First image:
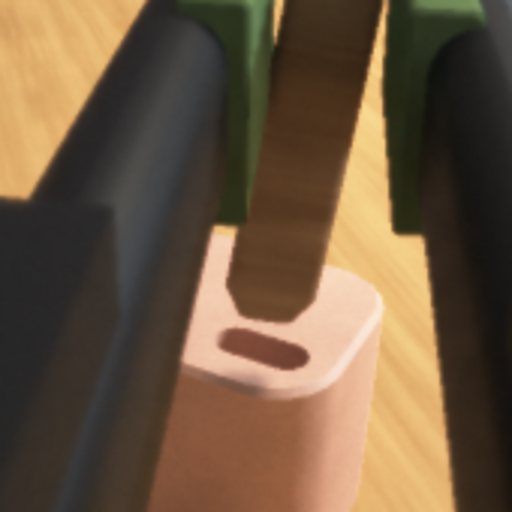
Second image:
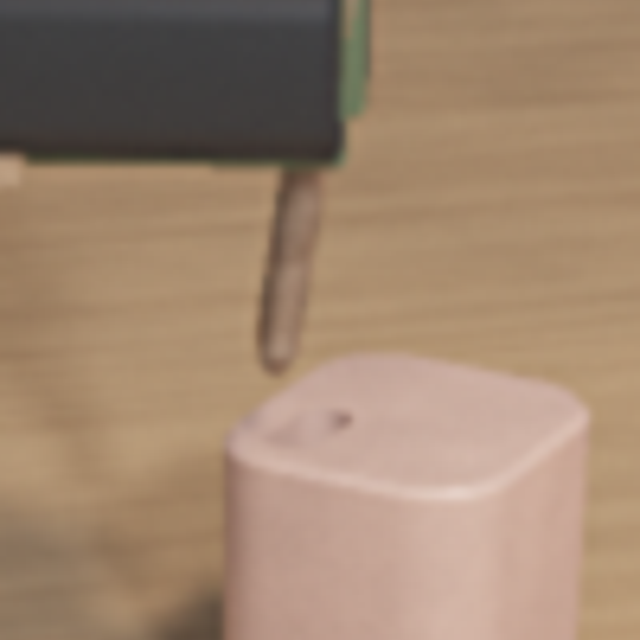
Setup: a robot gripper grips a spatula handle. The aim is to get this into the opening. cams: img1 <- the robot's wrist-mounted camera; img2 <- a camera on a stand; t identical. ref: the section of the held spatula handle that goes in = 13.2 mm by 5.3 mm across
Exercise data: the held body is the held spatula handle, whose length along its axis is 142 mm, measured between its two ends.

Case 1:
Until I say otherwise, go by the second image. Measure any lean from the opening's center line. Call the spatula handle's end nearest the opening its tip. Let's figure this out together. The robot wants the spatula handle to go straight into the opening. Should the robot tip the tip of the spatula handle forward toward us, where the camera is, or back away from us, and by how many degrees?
Forward toward us, 8 degrees.
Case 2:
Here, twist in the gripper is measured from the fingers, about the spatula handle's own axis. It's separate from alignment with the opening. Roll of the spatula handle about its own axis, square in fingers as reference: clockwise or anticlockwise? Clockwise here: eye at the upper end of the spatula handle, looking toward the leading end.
anticlockwise
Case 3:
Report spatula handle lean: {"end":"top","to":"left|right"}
{"end":"top","to":"right"}
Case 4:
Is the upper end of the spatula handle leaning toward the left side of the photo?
No
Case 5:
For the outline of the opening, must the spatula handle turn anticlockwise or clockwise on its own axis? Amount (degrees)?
28° clockwise
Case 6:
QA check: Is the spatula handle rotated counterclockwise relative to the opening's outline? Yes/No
Yes
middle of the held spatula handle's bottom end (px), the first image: x=265, y=316
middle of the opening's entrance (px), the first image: x=261, y=348
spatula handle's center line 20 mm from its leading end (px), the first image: x=293, y=188
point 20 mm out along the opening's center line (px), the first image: x=269, y=235
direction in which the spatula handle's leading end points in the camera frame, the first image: [-0.20, 0.97, 0.13]
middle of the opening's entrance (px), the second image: x=309, y=428
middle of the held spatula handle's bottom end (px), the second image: x=273, y=361
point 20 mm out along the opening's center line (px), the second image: x=312, y=280
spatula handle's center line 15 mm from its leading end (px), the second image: x=290, y=256
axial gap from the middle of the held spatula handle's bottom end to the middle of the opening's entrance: 9.1 mm
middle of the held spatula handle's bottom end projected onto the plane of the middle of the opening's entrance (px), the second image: x=272, y=427
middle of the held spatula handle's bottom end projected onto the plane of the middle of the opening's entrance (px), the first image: x=261, y=366
